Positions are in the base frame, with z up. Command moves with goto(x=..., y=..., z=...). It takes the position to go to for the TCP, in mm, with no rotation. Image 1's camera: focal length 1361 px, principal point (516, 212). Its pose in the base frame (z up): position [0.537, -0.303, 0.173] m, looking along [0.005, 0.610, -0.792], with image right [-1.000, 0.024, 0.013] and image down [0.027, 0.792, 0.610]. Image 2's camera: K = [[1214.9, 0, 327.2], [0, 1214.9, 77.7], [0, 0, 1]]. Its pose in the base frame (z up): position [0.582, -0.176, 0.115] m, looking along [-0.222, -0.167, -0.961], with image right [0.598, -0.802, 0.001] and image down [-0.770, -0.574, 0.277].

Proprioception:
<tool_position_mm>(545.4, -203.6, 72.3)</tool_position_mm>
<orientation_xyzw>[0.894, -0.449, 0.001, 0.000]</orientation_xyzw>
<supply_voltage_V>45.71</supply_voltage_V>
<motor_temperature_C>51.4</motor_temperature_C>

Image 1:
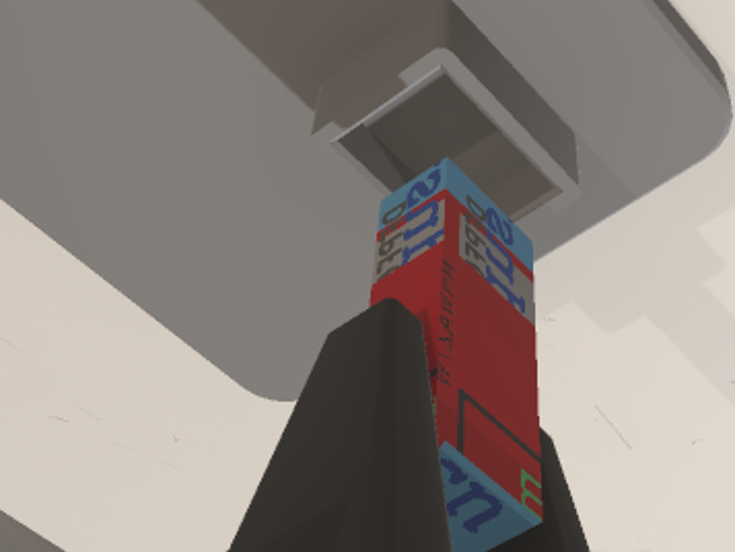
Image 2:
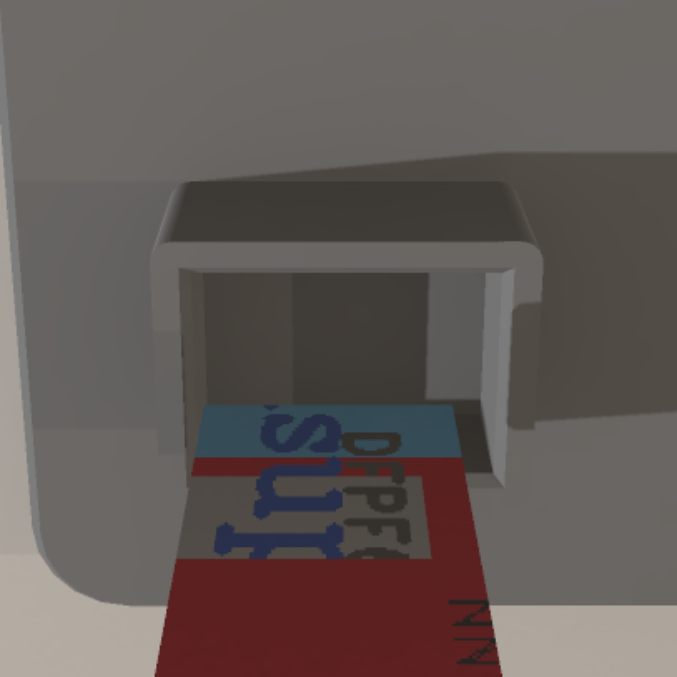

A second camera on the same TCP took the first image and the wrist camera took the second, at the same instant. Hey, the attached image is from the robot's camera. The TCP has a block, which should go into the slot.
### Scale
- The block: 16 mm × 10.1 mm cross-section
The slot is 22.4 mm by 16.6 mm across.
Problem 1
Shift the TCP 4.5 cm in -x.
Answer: goto(x=500.4, y=-203.6, z=72.3)
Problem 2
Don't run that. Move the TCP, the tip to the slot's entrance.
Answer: goto(x=546.9, y=-204.2, z=62.7)
